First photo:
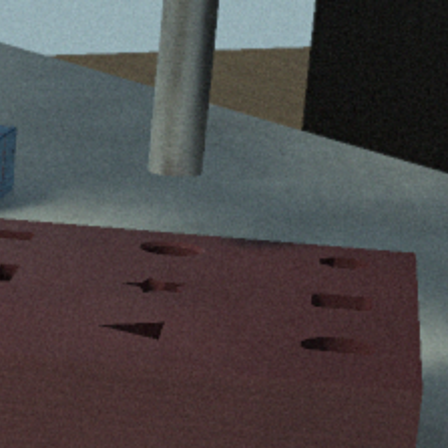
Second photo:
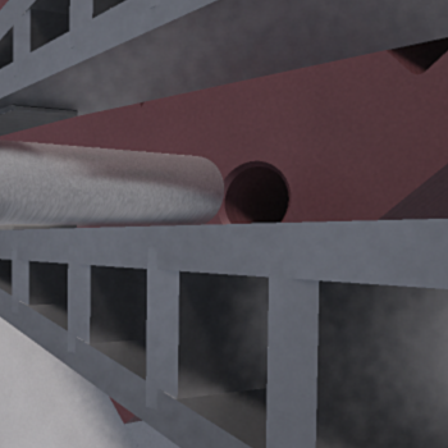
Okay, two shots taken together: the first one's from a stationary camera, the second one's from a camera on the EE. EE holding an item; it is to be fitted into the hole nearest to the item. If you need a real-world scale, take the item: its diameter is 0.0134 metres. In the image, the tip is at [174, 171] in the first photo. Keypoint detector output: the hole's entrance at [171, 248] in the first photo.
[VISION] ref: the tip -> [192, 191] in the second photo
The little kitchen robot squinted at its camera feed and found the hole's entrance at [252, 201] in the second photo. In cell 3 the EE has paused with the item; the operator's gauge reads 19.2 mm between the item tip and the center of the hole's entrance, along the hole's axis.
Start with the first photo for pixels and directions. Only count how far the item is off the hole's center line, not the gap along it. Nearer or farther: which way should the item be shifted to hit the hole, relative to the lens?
Farther
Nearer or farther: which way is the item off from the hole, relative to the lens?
Nearer
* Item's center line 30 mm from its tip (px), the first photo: [186, 47]
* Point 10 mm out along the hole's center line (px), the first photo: [175, 208]
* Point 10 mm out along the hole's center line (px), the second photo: [221, 199]
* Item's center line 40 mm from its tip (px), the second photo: [30, 185]
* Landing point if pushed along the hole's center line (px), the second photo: [253, 195]
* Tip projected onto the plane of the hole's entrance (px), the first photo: [168, 248]
